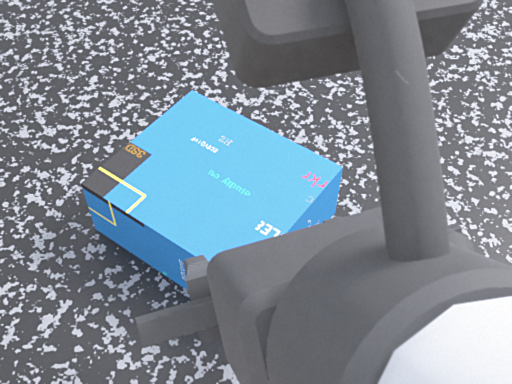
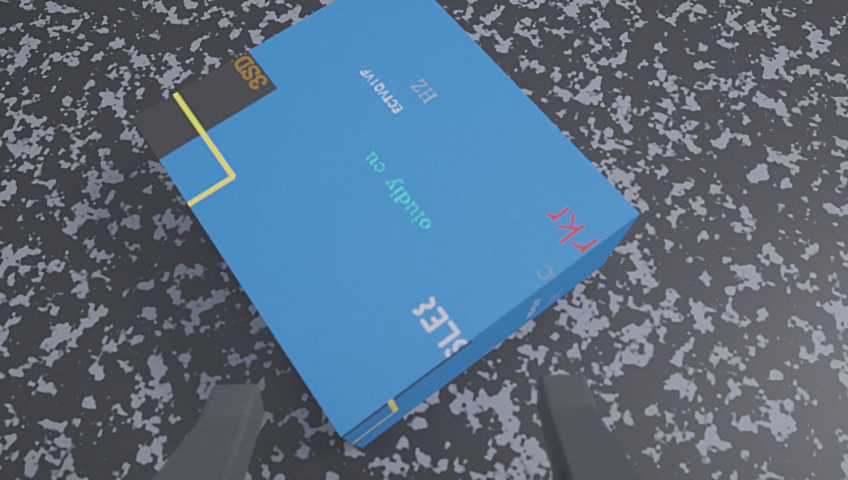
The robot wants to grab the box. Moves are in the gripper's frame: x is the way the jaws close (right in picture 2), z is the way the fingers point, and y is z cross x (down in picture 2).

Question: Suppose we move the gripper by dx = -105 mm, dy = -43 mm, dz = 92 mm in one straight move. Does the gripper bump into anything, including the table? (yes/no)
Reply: yes
